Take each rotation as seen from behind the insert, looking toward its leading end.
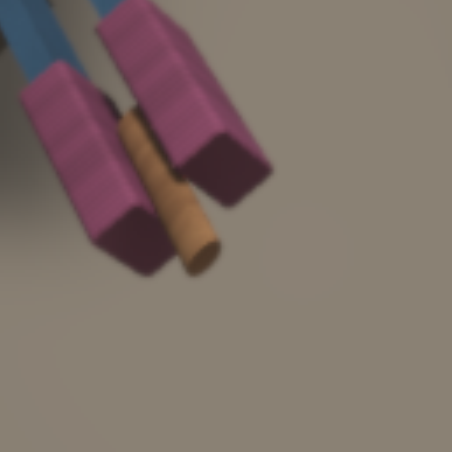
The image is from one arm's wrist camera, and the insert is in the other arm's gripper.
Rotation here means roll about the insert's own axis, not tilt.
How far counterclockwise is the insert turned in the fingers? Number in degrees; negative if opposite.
-17
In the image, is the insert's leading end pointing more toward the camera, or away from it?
toward
